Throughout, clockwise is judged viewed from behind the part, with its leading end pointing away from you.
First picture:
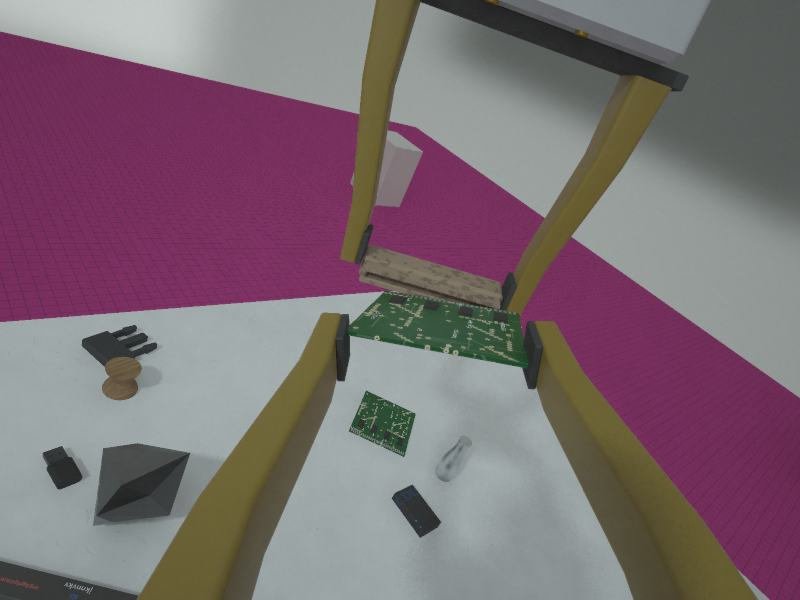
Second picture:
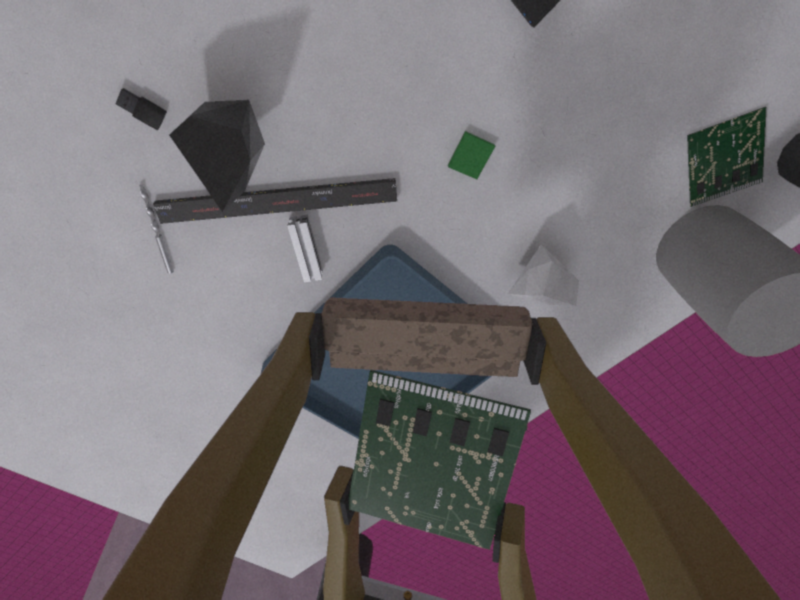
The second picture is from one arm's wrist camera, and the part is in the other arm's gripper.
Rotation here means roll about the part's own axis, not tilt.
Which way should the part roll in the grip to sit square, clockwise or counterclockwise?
counterclockwise

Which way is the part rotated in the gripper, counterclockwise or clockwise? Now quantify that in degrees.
clockwise, 6°

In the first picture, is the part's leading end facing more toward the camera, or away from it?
away
